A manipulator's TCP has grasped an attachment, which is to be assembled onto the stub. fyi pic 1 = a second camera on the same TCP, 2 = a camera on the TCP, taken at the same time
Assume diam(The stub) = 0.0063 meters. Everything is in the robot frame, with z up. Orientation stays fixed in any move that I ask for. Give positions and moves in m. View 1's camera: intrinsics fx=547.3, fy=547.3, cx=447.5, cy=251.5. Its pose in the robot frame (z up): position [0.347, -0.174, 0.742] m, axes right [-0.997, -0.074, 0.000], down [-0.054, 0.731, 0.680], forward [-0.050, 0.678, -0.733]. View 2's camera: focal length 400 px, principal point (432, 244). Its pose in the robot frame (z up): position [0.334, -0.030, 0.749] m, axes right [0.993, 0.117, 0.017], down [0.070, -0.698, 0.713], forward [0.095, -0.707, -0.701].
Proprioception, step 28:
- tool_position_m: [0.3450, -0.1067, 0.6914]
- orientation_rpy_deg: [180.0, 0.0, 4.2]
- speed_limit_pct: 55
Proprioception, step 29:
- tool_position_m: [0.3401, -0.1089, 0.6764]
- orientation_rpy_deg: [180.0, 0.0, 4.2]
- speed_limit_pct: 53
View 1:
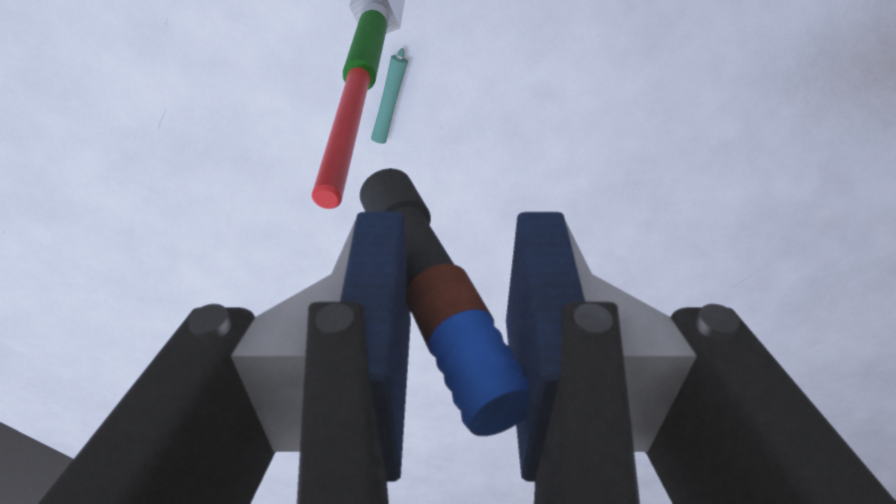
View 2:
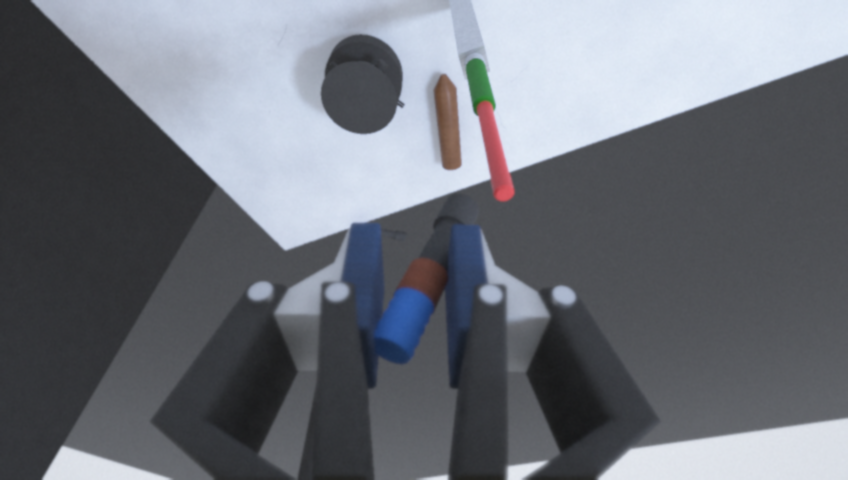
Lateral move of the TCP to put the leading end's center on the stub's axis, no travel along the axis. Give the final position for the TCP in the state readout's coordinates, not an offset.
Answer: [0.3525, -0.1043, 0.6764]

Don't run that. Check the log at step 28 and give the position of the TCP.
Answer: [0.3450, -0.1067, 0.6914]

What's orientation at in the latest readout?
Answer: [180.0, 0.0, 4.2]

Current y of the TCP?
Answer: -0.1089 m
